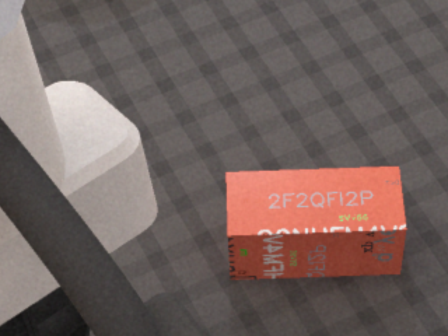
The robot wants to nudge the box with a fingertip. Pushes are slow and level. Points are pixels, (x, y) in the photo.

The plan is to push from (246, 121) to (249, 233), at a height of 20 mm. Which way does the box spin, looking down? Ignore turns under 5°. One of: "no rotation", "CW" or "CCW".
CCW
